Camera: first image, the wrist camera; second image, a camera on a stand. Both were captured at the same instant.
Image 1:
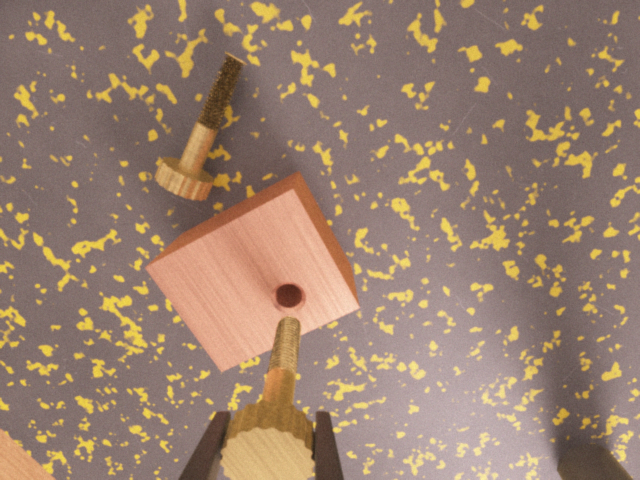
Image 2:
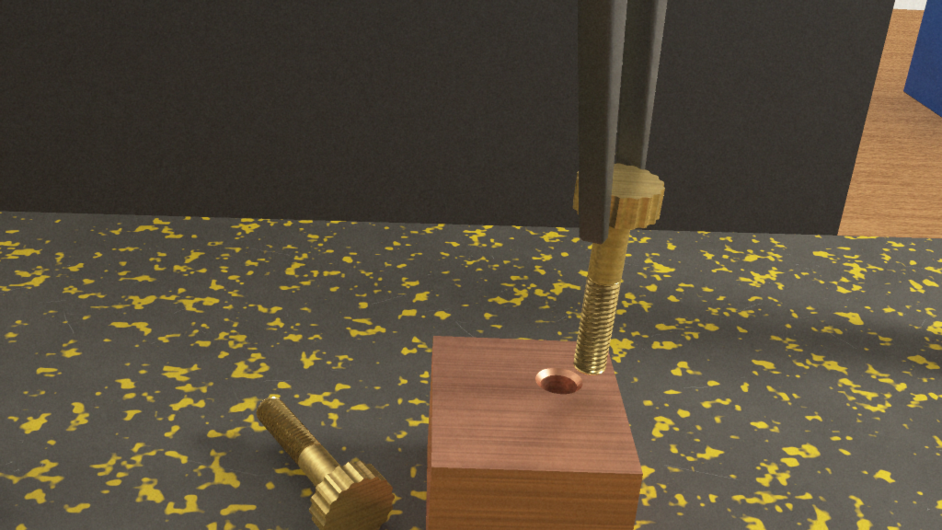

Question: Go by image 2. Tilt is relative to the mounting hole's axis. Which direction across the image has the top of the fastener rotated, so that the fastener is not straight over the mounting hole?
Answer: Right

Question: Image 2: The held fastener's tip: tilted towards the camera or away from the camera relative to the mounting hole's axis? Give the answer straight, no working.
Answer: Away

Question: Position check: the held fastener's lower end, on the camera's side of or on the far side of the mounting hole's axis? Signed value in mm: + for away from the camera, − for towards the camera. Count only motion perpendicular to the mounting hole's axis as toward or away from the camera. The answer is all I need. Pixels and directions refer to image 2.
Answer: -2.1
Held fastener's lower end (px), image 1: [289, 325]
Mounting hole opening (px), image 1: [288, 297]
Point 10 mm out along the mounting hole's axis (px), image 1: [286, 307]
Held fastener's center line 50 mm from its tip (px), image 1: [276, 404]
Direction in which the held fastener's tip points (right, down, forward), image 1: [0.02, -0.36, 0.93]
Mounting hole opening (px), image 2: [559, 380]
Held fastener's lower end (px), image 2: [589, 366]
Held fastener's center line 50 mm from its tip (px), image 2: [610, 243]
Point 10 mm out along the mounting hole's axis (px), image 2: [561, 357]
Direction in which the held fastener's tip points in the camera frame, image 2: [-0.08, 0.88, 0.48]
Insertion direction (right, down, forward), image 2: [-0.06, 0.89, 0.45]
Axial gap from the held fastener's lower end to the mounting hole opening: 9.1 mm
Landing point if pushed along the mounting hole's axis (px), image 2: [586, 387]
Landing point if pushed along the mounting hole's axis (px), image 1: [290, 316]

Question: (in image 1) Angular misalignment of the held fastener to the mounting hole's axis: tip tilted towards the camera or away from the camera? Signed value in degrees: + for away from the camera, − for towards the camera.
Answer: -2

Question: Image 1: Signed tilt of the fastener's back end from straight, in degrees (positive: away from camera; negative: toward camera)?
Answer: +2°

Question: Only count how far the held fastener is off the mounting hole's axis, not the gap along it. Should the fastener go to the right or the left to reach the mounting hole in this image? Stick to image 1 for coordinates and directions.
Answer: The left
